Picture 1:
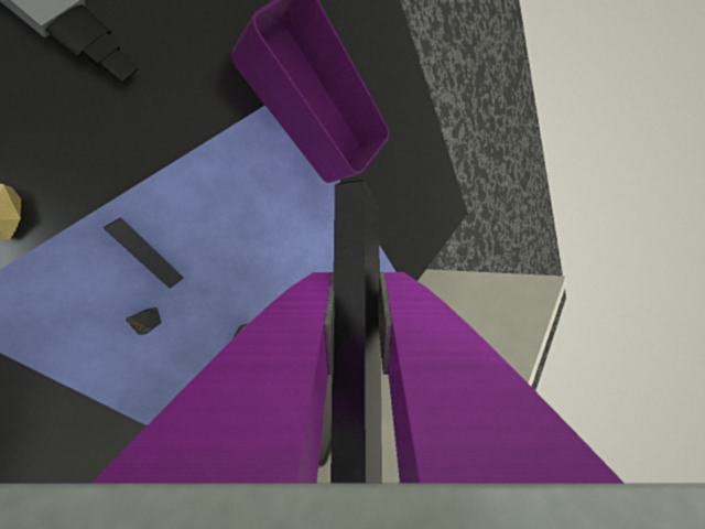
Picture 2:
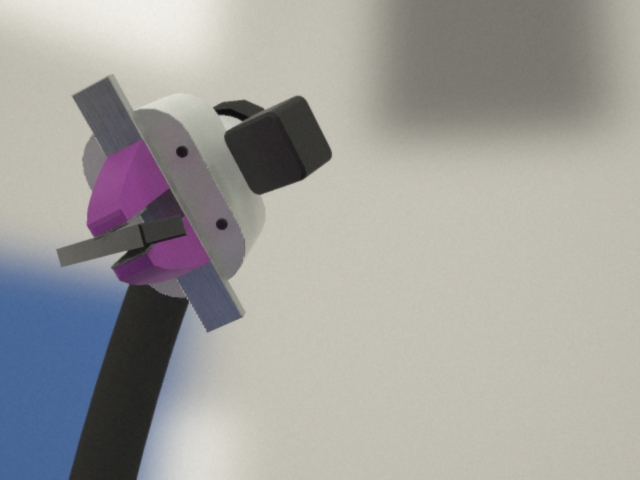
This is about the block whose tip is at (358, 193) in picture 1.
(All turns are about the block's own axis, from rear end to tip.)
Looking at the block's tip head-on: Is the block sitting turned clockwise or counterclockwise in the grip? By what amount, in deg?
Clockwise, 16°

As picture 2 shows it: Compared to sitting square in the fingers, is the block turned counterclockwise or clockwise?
Clockwise

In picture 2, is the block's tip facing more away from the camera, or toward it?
Toward

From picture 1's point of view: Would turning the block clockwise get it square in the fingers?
Yes

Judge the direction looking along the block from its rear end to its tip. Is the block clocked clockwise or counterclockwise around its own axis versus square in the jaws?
Counterclockwise

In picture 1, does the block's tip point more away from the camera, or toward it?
Away
